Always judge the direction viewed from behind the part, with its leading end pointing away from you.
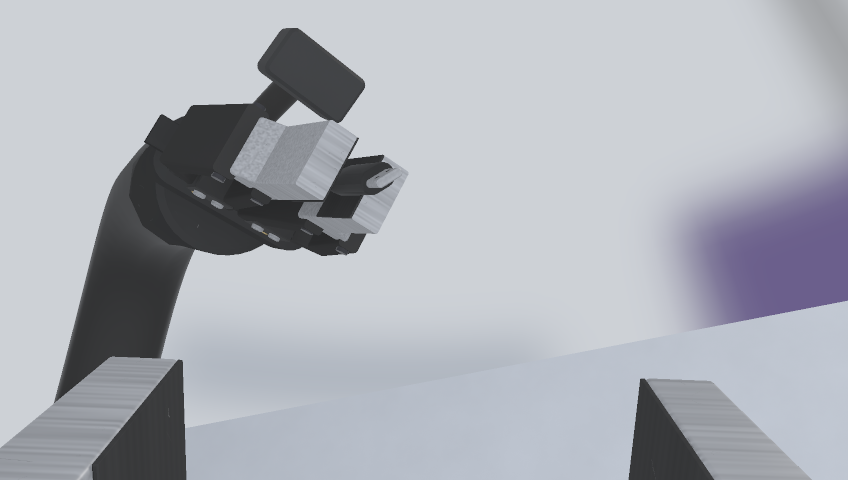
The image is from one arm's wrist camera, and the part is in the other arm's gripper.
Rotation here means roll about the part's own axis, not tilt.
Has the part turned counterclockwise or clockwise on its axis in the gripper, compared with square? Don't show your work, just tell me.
counterclockwise
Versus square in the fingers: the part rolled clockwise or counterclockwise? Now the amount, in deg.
30.5° counterclockwise
